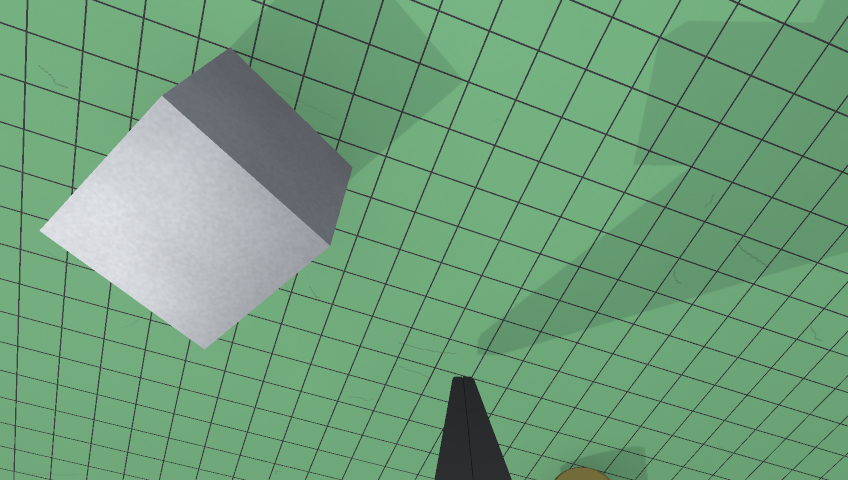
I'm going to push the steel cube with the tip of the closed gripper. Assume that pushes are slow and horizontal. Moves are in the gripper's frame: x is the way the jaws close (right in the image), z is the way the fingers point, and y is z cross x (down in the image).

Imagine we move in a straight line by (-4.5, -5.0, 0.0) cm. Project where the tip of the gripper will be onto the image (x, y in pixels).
(244, 191)

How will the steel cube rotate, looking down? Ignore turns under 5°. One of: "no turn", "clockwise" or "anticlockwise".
no turn
